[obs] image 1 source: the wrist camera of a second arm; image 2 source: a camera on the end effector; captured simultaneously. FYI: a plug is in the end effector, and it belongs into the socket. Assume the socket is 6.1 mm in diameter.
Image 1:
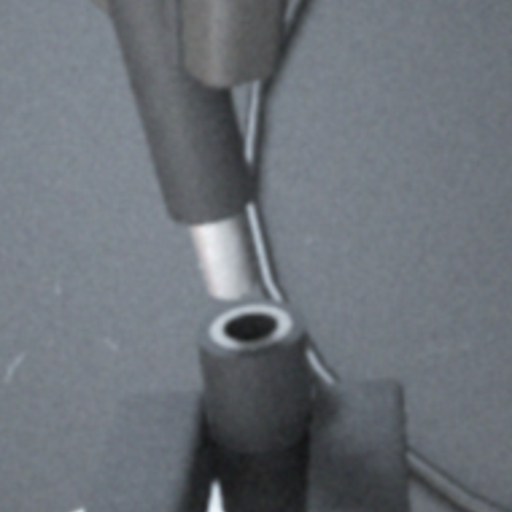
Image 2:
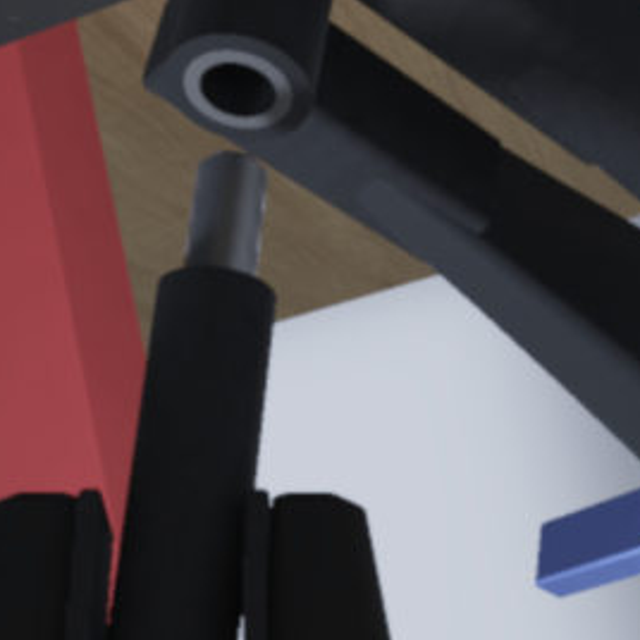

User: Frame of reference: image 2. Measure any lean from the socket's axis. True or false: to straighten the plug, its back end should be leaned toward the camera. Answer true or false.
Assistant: true

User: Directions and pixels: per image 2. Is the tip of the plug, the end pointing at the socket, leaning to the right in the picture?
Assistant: No

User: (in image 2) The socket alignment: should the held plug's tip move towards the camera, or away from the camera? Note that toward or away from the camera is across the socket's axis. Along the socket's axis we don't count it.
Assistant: towards

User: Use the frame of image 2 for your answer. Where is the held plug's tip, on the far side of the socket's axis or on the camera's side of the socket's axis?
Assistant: far side

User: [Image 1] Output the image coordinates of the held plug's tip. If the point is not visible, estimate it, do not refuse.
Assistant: [233, 287]

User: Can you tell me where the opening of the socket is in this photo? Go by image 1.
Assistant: [250, 327]

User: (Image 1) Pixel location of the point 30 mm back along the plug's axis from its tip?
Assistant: [165, 25]

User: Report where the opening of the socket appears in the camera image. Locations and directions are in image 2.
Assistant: [237, 90]

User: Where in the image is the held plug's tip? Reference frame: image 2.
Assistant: [233, 164]

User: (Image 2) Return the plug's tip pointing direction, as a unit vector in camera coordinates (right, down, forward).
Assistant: [0.09, -0.93, 0.35]

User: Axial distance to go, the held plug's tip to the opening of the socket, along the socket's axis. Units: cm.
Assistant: 0.59 cm

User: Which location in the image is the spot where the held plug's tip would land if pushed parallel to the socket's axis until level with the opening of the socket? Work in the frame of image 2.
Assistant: [247, 106]

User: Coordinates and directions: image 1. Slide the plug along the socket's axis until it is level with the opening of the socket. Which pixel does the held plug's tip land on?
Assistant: [240, 335]
